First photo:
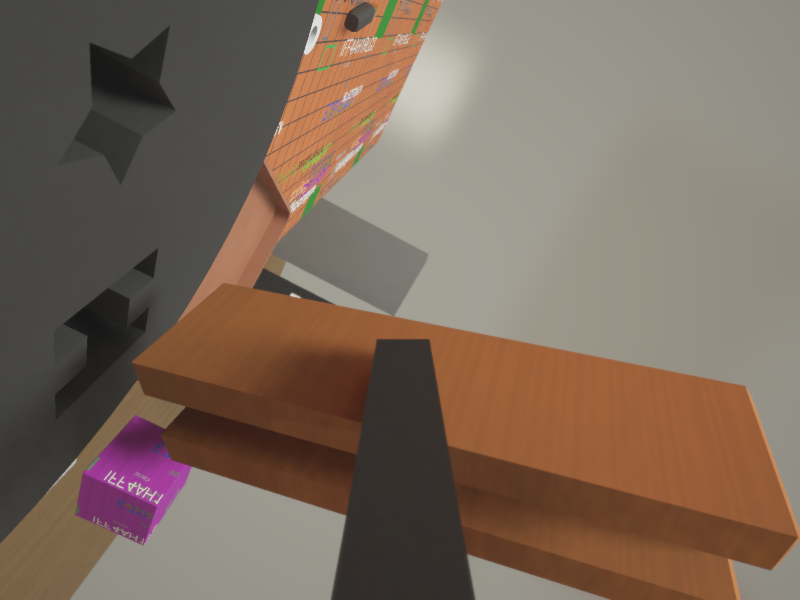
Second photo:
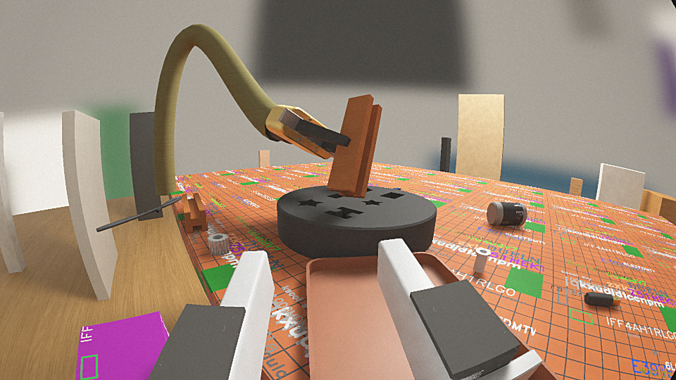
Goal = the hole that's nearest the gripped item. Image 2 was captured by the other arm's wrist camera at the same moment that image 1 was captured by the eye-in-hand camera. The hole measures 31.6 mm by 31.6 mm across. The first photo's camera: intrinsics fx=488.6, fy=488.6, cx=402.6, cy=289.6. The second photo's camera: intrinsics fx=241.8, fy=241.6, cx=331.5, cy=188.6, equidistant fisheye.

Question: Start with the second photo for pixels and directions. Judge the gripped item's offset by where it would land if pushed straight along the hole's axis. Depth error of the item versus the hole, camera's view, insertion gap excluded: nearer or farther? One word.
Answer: nearer

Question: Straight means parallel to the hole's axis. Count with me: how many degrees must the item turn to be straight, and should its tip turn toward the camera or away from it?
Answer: 24 degrees, away from the camera.

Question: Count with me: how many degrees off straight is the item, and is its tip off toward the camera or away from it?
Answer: 24 degrees, toward the camera.

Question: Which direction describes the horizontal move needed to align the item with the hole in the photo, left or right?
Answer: Left

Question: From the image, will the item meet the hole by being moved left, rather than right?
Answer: Yes

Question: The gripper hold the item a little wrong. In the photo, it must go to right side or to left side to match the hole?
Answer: Left side

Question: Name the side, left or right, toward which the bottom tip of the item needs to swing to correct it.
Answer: right

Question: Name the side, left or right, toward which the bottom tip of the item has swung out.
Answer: left
